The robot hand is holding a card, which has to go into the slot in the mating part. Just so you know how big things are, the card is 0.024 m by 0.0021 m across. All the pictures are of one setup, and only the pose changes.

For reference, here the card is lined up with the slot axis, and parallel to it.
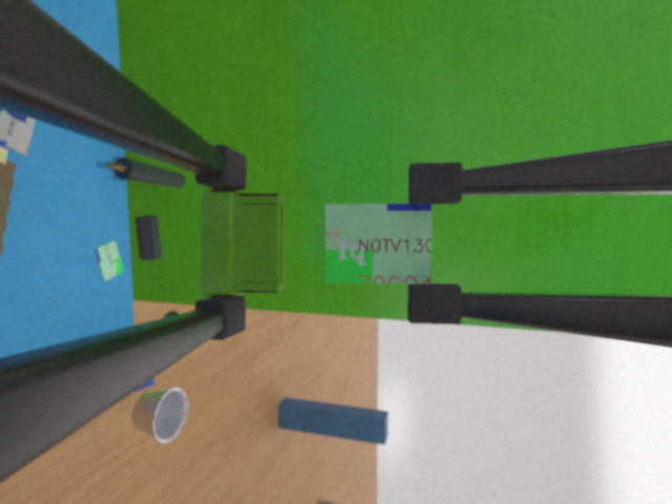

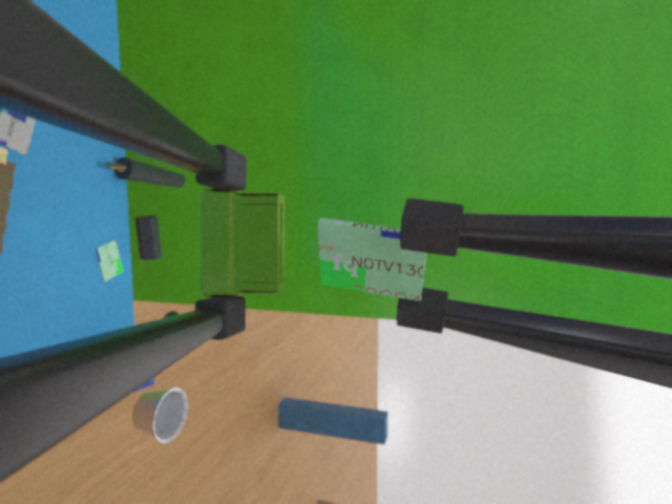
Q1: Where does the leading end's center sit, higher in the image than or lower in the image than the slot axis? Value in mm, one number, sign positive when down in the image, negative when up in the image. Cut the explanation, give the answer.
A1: 3

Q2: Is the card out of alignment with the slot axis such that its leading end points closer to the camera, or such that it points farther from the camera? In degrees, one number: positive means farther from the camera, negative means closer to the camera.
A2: 7

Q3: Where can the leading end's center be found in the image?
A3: (320, 252)

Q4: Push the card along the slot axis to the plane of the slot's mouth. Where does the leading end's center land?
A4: (281, 252)

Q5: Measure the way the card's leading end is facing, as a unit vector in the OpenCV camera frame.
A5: [-0.96, -0.14, 0.23]

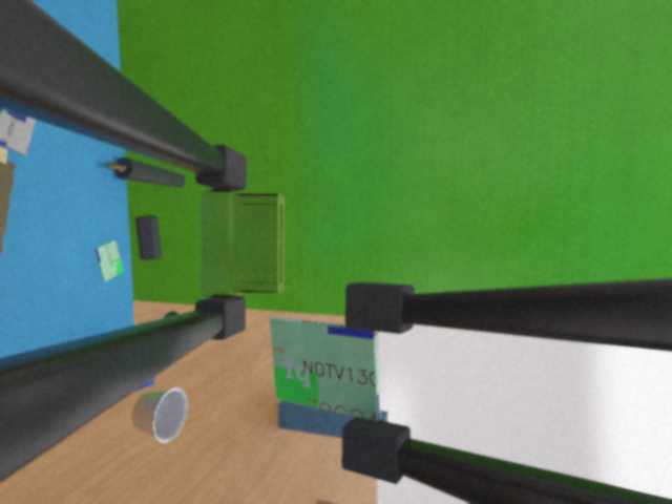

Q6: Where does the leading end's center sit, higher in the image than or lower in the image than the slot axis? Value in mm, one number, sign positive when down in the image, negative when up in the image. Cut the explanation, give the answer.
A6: 34

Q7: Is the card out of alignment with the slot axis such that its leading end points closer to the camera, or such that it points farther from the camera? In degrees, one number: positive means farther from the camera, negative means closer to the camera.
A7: 22

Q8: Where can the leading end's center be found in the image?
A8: (274, 357)

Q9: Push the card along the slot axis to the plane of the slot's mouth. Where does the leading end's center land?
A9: (271, 357)

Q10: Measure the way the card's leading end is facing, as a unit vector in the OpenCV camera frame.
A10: [-0.88, -0.02, 0.48]

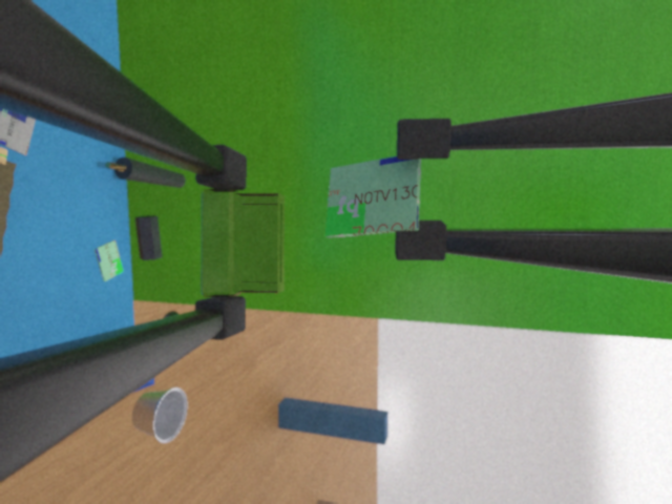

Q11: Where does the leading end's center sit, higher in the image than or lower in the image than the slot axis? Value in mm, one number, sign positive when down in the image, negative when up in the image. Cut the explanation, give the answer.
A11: -13

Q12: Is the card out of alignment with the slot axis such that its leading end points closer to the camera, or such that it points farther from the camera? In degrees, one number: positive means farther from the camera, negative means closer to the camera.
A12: 26

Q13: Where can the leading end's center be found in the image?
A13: (329, 202)

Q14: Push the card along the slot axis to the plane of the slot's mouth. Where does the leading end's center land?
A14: (290, 203)

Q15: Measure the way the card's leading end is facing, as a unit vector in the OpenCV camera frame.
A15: [-0.84, 0.05, 0.54]

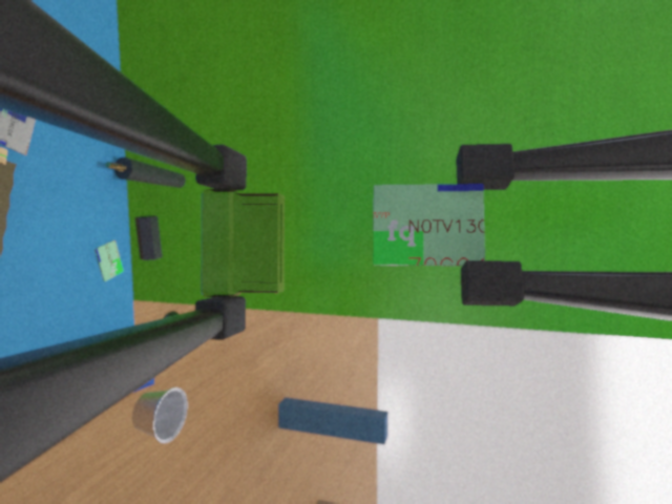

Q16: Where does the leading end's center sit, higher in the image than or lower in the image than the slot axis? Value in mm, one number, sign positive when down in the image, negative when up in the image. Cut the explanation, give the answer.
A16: -6

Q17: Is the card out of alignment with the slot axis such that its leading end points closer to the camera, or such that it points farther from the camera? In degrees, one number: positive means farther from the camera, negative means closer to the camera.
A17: 0

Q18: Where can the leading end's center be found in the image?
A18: (373, 225)

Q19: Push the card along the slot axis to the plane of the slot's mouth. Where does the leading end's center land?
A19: (279, 225)

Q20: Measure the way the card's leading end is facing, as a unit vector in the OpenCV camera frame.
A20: [-0.99, -0.01, 0.12]

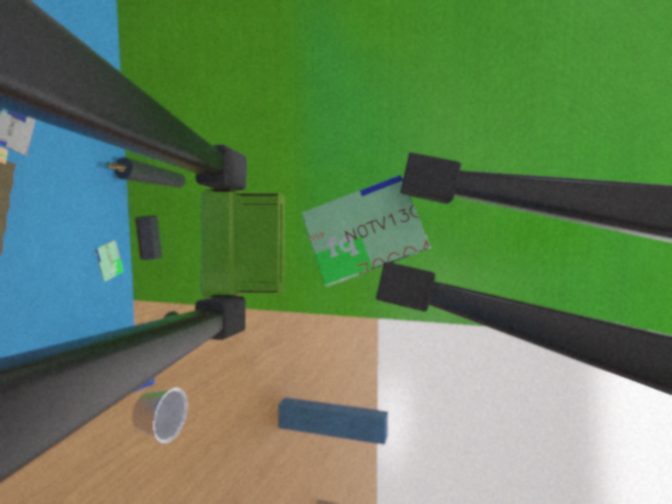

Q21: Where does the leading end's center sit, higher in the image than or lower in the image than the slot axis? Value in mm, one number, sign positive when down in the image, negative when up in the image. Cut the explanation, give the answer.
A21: 2

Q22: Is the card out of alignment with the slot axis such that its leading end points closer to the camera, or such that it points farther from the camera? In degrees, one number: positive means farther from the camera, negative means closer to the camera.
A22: -1

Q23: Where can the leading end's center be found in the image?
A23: (313, 249)

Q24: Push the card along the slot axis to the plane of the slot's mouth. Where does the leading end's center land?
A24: (277, 248)

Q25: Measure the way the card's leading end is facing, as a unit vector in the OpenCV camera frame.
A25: [-0.93, 0.35, 0.10]

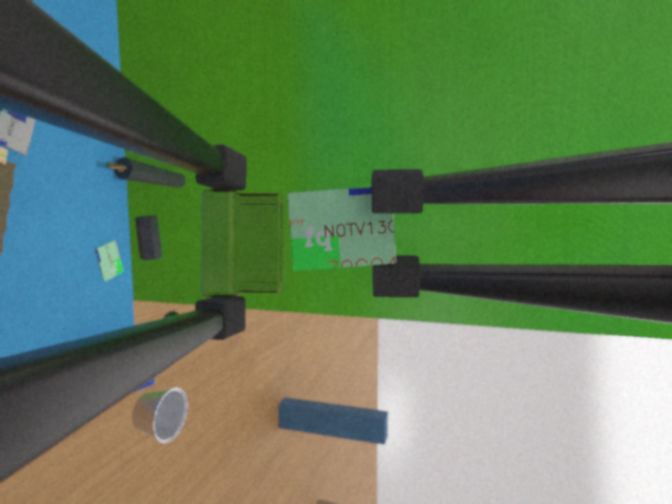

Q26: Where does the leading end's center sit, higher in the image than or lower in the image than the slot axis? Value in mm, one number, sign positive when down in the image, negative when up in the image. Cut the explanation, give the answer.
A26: -3

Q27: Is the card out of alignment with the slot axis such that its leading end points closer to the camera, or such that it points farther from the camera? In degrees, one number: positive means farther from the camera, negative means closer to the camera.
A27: -8

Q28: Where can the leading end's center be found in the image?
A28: (290, 232)

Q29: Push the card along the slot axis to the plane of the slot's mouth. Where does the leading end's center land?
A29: (280, 232)

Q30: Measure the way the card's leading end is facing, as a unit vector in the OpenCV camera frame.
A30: [-1.00, 0.08, -0.02]

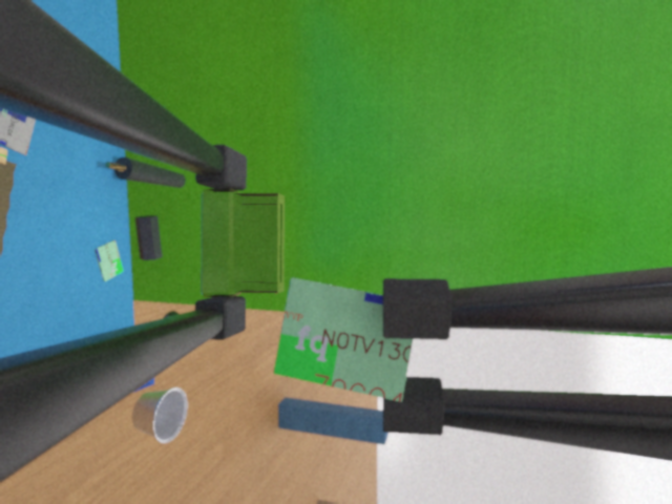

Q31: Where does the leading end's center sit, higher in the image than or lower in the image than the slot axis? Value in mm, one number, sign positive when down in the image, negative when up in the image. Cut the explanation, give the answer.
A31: 23

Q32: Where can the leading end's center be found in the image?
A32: (282, 325)

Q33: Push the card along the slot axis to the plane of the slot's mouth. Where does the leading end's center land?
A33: (255, 324)

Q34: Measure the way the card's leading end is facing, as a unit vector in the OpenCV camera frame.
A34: [-0.98, -0.18, 0.12]
